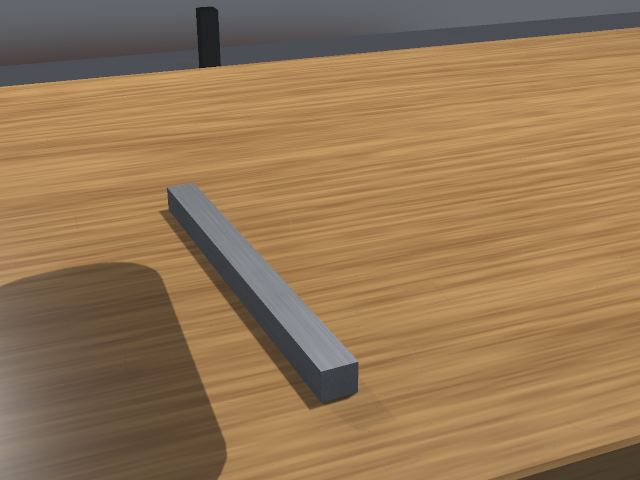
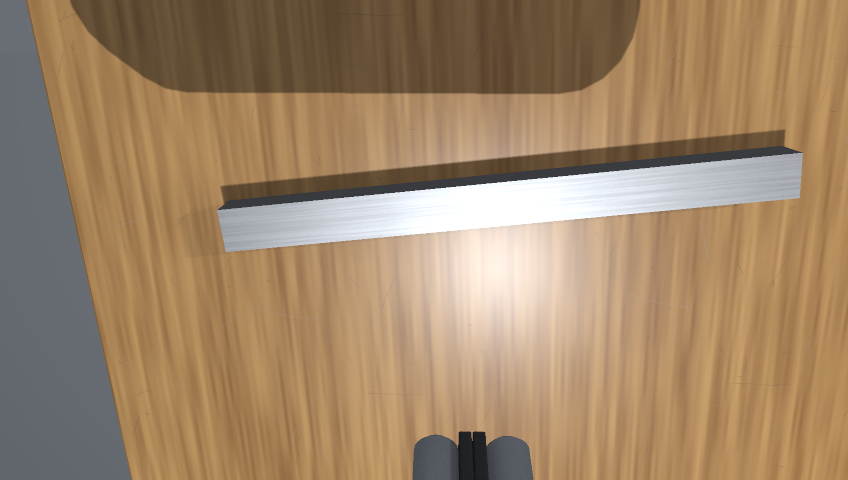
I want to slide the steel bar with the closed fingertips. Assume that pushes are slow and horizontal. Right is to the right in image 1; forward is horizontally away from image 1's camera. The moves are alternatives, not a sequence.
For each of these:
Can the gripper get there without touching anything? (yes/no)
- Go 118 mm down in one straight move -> yes
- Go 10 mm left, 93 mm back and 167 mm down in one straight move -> no
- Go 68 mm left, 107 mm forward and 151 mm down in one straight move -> no
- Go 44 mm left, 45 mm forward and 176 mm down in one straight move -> no
